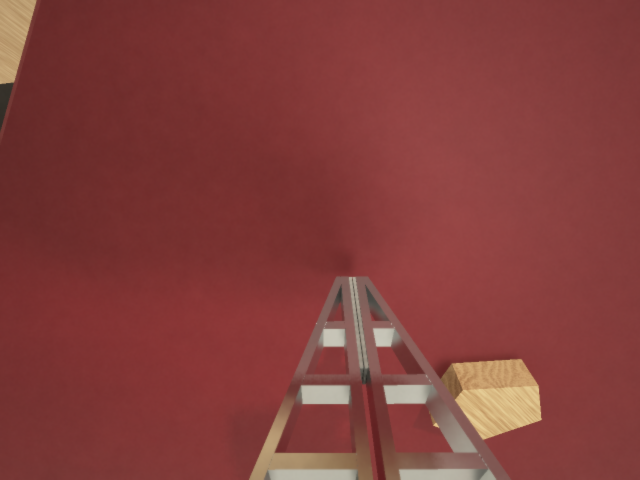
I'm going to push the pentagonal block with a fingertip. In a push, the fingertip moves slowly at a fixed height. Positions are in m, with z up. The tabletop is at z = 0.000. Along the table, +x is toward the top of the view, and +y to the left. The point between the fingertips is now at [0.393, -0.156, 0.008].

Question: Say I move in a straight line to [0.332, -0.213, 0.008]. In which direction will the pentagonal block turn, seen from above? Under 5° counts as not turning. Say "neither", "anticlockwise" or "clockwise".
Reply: neither
